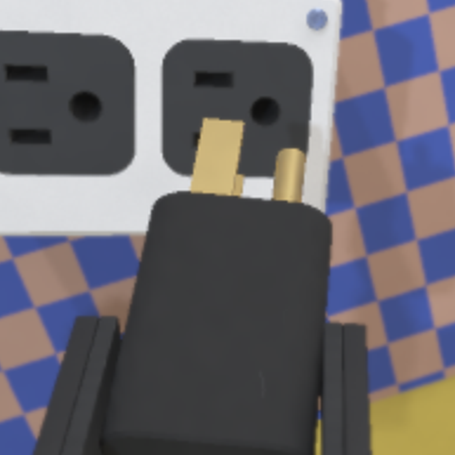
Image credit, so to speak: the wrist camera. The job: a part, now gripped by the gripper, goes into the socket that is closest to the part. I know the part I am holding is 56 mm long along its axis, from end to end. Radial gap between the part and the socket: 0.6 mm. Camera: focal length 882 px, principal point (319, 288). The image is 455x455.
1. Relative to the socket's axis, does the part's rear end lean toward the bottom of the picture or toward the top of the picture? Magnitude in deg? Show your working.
Leading end at (256, 152)
50 mm back along its center line: (214, 432)
If it were straight, that would be at (317, 276)
The difference has a component of 179.4 px toward the bottom of the picture
At about 7.04 px/mm, that's 179.4 / 7.04 = 25.5 mm
Its rear end leans asin(25.5 / 50) = 31° that way, so its leading end points toward the top of the picture
So: 31 deg down

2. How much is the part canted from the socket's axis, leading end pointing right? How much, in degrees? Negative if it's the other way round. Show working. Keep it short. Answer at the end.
Leading end at (256, 152)
50 mm back along its center line: (214, 432)
If it were straight, that would be at (317, 276)
The difference has a component of 98.1 px left
At about 8.08 px/mm, that's 98.1 / 8.08 = 12.1 mm
Its rear end leans asin(12.1 / 50) = 14° that way, so its leading end points right
So: 14

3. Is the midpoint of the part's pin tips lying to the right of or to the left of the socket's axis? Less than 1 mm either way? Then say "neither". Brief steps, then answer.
Leading end at (256, 152), socket at (237, 111)
Gap along the axis ≈ 42.5 mm
Pushed straight in, it lands at (227, 94)
Its miss has a component of 9.5 px left
Scale that way ≈ 4.8 px/mm
Offset = 9.5 / 4.8 = 2.0 mm
So: Left

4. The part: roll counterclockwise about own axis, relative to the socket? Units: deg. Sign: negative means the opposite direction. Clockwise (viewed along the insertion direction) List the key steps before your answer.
Across its leading end, its midline runs from (206, 147) to (305, 157)
Matched to the socket, that would run from (206, 145) to (305, 158)
So it's rolled about 3° counterclockwise
So: 3

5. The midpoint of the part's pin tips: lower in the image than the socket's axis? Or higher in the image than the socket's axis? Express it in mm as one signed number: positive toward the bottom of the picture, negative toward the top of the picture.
-3.8

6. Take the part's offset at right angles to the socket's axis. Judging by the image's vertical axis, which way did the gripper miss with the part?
Up

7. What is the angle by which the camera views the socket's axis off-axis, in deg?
15

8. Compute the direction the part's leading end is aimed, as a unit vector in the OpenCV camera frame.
[0.07, -0.83, 0.56]

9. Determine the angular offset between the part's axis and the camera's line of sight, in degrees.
48
